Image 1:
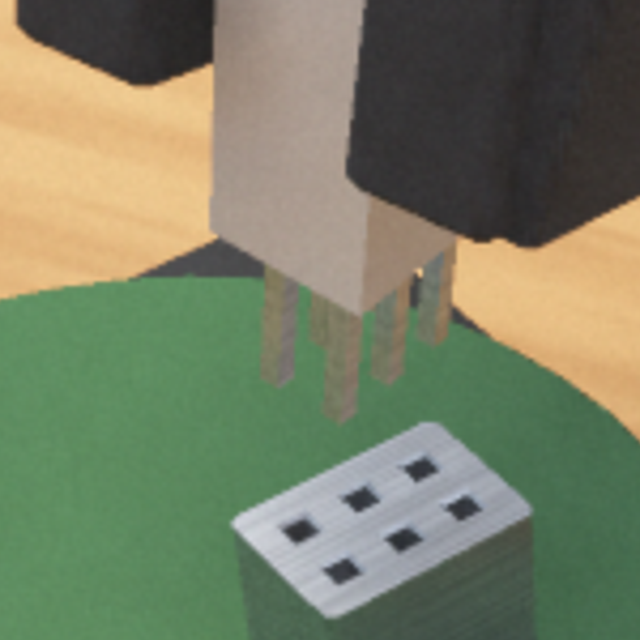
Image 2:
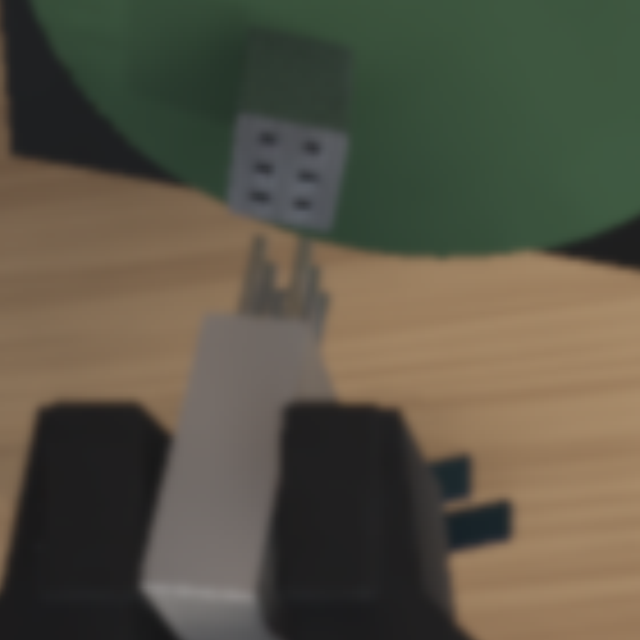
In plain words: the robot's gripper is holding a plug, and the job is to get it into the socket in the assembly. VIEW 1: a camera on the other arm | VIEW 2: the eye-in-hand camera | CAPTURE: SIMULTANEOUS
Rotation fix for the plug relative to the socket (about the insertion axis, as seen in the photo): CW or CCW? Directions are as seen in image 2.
CW

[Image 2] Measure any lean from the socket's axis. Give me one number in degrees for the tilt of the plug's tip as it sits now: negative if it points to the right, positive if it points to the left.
-6.2°

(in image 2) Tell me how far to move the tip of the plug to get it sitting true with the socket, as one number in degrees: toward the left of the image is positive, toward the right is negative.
6.2°

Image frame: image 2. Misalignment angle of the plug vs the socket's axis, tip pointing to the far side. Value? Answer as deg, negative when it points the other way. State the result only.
-4.9

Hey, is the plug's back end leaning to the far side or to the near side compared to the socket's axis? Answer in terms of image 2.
far side

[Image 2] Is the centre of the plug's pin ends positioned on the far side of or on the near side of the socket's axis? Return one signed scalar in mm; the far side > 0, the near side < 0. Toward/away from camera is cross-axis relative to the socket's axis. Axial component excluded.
0.1

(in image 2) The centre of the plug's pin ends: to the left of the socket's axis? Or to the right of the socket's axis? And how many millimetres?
right, 1.2 mm

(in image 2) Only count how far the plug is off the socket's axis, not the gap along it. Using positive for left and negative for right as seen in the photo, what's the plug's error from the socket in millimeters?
-1.2 mm
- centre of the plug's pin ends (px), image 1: (355, 357)
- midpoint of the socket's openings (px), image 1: (382, 516)
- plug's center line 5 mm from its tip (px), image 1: (361, 271)
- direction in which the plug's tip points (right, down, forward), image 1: [-0.16, 0.62, 0.77]
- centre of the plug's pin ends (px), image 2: (294, 267)
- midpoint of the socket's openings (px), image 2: (286, 175)
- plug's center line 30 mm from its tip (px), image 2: (219, 613)
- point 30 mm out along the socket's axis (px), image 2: (258, 496)
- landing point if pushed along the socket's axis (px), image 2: (301, 178)
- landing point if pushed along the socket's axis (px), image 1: (369, 501)

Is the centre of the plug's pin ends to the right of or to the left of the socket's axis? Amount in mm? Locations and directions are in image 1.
left, 0.6 mm
